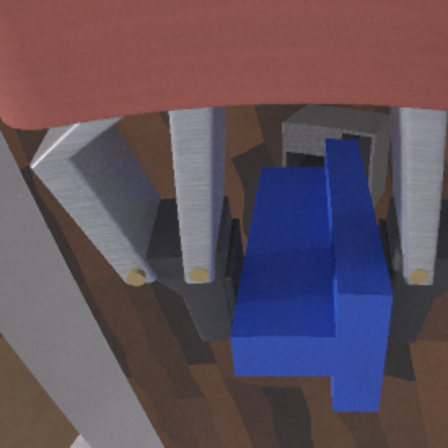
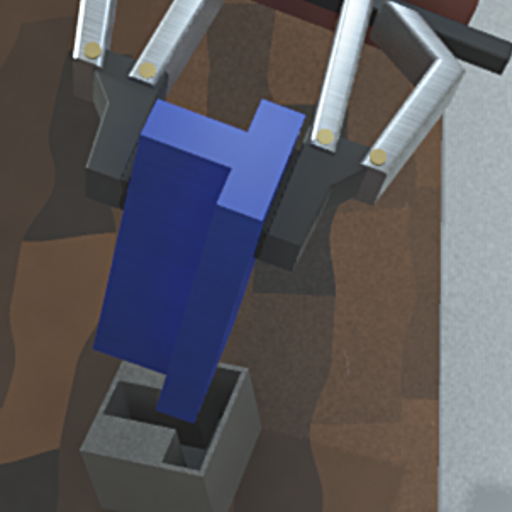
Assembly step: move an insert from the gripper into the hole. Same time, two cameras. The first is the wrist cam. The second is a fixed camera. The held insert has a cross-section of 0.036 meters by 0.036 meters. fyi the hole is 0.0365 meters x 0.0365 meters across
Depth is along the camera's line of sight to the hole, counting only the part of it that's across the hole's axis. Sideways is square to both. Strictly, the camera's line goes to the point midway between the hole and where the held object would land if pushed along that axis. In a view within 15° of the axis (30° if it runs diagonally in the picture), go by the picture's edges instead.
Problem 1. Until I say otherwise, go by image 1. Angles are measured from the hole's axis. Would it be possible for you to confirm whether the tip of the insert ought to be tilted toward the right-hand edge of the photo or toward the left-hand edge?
It ought to be tilted toward the right-hand edge.
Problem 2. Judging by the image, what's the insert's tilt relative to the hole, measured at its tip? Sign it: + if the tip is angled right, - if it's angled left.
-18°
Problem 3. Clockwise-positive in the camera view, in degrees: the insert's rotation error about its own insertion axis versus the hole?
-2°
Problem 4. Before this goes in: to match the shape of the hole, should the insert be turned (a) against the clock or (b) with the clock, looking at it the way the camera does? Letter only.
b
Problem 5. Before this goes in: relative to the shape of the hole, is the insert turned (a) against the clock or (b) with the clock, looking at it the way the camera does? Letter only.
a
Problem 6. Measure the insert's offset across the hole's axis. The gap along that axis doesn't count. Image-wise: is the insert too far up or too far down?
Too far up
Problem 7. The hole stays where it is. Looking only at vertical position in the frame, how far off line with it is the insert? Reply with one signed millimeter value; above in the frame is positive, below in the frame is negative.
+4.1 mm
